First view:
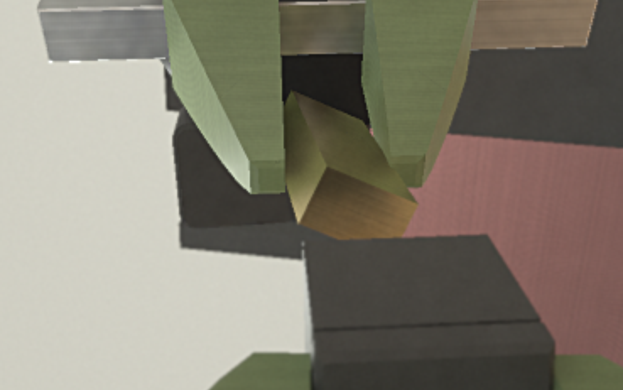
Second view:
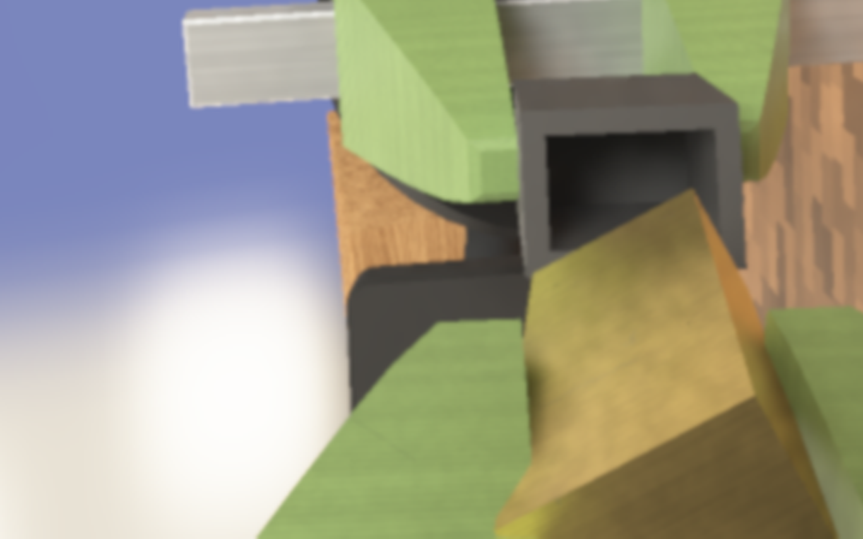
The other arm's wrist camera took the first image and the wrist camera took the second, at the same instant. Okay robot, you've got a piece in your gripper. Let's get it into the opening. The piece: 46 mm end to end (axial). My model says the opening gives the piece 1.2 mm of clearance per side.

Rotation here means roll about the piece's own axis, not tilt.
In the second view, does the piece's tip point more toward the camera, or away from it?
away
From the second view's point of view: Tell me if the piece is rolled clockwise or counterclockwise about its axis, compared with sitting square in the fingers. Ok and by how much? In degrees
27° counterclockwise
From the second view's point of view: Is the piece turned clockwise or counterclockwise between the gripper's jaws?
counterclockwise
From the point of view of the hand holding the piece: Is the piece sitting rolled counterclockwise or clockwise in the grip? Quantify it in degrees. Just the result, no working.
27° counterclockwise
